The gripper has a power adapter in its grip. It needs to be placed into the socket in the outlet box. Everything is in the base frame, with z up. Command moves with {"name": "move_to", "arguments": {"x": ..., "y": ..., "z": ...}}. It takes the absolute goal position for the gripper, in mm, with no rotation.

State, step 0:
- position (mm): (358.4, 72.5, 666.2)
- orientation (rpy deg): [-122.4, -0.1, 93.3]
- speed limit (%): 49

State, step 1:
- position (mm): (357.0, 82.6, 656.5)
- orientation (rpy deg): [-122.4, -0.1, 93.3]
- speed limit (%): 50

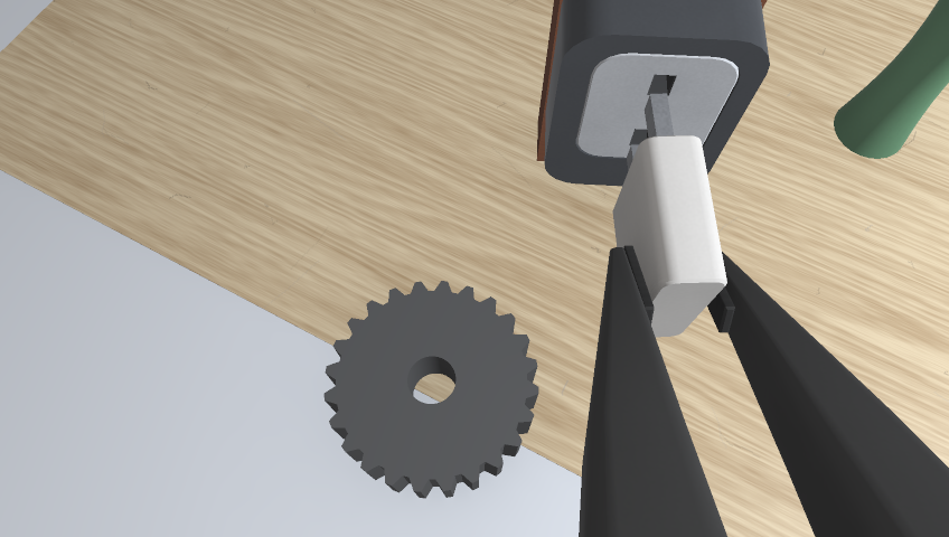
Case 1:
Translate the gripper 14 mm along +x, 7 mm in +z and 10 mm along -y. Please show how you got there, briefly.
Now at (357.0, 82.6, 656.5)
Move by (14.0, -10.0, 7.0)
x: 357.0 + 14.0 = 371.0
y: 82.6 - 10.0 = 72.6
z: 656.5 + 7.0 = 663.5
So: {"name": "move_to", "arguments": {"x": 371.0, "y": 72.6, "z": 663.5}}
